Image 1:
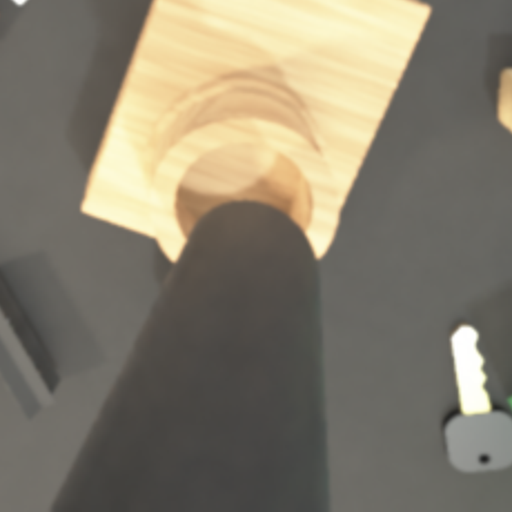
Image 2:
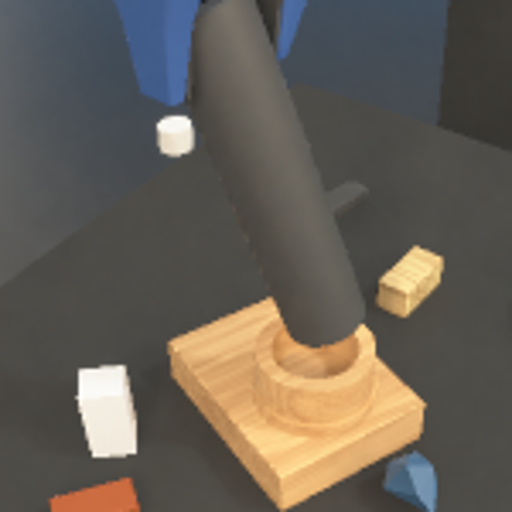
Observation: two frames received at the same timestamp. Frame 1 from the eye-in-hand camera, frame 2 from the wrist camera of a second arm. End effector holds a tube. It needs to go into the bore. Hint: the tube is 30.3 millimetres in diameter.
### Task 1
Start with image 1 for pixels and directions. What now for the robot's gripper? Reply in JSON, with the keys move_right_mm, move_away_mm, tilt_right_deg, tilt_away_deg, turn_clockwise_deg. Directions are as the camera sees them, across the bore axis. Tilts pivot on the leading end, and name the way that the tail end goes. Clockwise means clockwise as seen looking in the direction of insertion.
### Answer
{"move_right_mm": 1.3, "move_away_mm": -4.7, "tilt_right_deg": 8, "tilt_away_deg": 15, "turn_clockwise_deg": 0}
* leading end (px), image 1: (249, 267)
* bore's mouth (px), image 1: (243, 206)
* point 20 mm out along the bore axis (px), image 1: (252, 253)
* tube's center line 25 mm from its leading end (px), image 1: (239, 315)
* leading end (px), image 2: (325, 317)
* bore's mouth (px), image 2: (315, 347)
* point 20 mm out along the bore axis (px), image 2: (315, 308)
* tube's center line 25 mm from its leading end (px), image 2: (306, 267)
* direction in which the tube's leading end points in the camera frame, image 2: [0.29, 0.63, 0.72]
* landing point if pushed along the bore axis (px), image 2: (325, 353)
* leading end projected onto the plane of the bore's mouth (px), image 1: (241, 224)
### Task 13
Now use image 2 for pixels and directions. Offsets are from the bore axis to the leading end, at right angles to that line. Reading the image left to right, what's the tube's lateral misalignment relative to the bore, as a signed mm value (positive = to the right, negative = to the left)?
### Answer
+3.8 mm
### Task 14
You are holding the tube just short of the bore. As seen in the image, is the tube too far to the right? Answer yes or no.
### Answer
Yes
